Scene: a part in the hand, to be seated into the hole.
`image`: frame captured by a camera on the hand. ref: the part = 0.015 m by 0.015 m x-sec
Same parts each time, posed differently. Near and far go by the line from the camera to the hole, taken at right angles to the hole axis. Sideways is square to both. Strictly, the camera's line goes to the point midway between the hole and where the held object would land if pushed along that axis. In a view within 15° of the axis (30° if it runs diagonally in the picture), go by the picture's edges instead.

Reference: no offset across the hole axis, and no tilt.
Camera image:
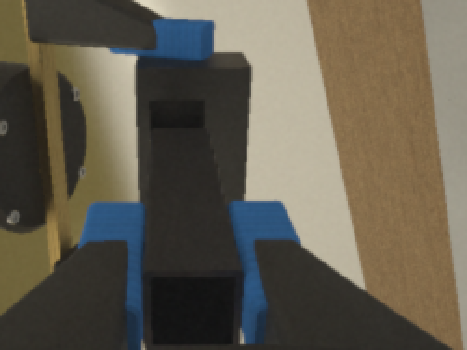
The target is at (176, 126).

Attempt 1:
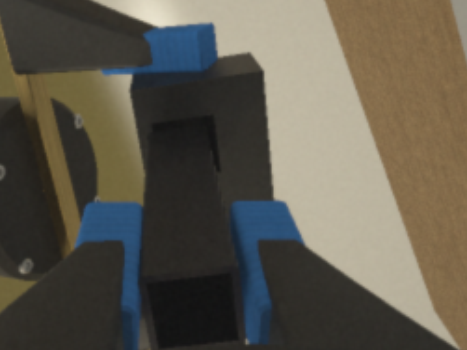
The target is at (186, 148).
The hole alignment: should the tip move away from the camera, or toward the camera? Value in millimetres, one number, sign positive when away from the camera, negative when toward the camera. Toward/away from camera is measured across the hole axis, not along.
-1.0
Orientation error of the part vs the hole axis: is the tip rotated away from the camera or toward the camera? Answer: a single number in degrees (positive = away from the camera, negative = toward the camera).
0

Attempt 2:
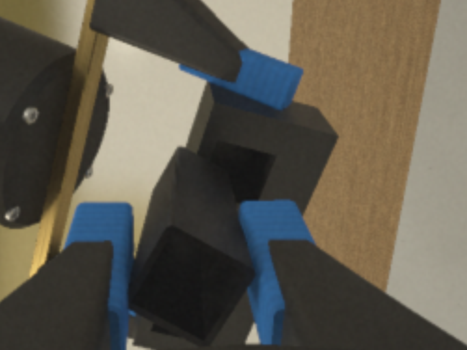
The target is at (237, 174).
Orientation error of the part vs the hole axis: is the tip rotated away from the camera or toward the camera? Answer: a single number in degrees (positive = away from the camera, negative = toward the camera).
13

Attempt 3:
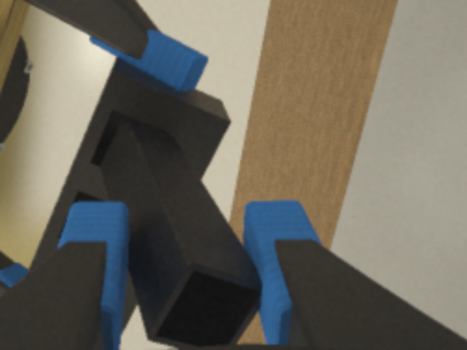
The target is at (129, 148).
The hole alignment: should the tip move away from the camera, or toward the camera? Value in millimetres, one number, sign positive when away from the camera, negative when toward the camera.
0.9
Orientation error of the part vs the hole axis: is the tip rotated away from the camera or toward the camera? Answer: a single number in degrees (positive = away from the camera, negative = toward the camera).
-2

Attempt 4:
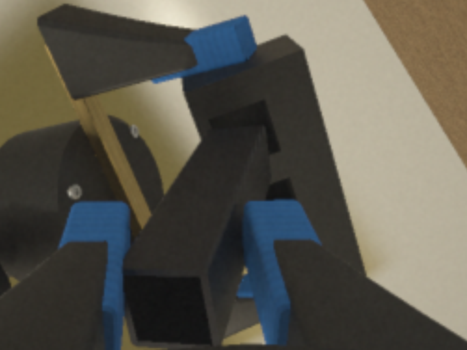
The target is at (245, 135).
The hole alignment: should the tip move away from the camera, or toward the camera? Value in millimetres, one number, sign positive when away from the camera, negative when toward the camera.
1.5

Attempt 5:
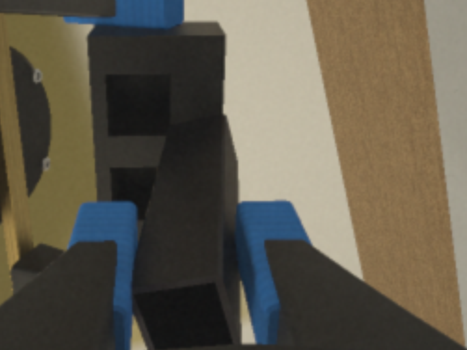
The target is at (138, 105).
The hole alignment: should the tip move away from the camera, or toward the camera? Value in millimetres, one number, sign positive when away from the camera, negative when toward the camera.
-10.5
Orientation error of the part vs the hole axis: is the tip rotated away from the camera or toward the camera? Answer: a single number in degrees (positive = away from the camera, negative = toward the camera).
-4

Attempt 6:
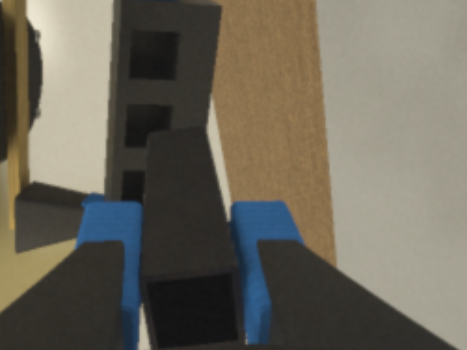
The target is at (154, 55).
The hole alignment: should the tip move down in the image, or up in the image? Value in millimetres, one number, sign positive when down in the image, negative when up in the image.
-14.1
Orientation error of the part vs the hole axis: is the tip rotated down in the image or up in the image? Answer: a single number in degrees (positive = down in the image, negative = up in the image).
1

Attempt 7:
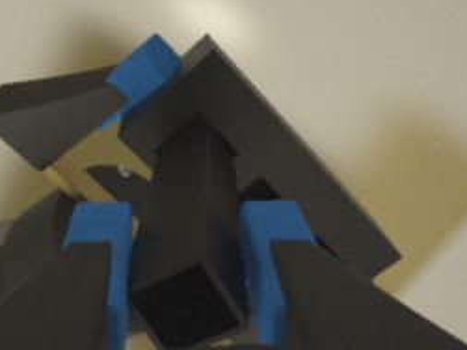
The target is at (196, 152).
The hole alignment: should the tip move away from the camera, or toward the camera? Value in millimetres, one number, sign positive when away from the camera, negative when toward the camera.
0.0
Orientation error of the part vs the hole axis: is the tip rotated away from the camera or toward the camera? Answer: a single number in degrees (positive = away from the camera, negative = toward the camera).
1
